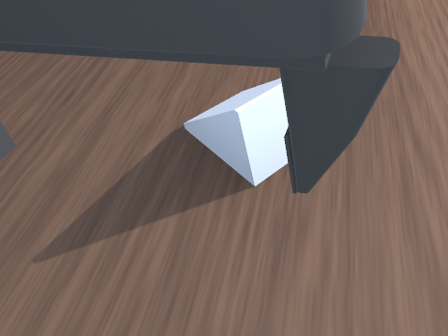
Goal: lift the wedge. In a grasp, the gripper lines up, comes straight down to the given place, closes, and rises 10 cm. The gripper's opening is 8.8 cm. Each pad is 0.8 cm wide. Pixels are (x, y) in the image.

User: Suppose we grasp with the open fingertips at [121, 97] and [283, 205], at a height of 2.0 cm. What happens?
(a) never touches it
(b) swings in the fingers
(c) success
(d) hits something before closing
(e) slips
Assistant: a
